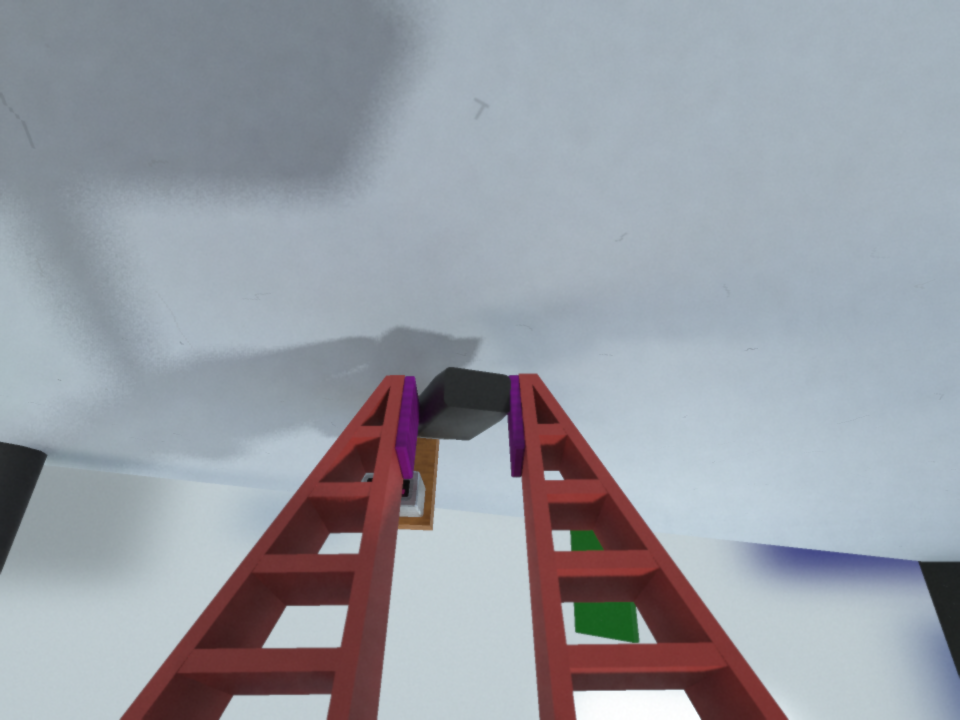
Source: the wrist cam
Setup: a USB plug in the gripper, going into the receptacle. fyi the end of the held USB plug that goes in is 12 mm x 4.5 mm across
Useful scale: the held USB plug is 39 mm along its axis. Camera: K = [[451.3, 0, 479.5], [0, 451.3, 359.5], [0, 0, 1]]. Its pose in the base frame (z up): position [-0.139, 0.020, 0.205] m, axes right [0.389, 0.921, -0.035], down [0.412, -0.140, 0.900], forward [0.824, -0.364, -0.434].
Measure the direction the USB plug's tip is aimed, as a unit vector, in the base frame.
[0.71, -0.70, -0.02]
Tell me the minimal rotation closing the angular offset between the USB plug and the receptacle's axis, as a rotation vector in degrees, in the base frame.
[-1, -1, 19]
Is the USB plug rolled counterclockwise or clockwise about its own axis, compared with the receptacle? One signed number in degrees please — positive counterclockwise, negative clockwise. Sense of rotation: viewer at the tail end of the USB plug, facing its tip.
3
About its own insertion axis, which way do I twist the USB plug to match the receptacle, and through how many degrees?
Clockwise, through 3 degrees.
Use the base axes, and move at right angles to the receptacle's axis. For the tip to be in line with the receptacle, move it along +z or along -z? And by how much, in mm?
+z, 16.0 mm
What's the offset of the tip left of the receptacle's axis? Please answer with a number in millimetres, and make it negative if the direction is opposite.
-11.9
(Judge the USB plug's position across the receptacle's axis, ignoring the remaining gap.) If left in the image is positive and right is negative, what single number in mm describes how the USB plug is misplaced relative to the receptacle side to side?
-11.9 mm
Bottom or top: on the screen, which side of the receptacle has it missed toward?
top
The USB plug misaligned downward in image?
No
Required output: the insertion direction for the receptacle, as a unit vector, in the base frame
[0.90, -0.43, 0.00]
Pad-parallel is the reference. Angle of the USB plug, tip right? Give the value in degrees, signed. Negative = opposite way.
-22
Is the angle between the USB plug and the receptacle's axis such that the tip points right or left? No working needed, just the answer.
left
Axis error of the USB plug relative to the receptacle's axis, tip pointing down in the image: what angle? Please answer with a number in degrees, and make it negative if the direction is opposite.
-2
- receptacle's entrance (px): x=387, y=487
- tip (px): x=430, y=431
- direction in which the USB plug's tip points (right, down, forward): [-0.37, 0.37, 0.85]
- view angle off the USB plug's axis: 21°
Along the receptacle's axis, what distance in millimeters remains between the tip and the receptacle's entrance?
Hard to tell when looking along the axis: probably 0 to 15 mm. A look from the side would settle it.
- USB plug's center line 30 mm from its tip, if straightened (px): x=423, y=394
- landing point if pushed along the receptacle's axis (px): x=431, y=435
